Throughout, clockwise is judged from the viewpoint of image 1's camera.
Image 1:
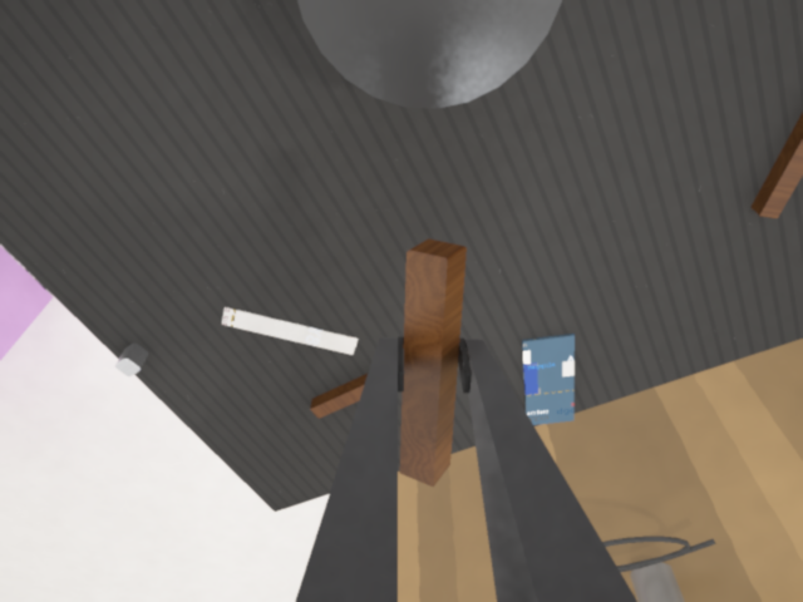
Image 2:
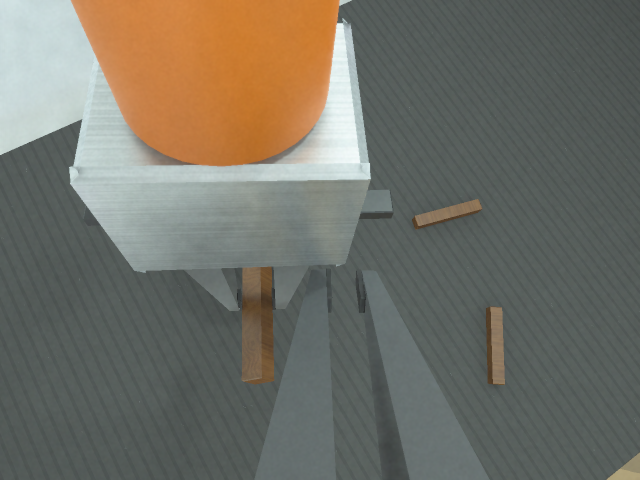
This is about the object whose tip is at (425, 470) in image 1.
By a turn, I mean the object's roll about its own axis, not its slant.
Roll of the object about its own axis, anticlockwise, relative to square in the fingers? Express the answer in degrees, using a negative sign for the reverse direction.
-30.1
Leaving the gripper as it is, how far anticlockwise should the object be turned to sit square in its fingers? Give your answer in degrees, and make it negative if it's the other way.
30.1
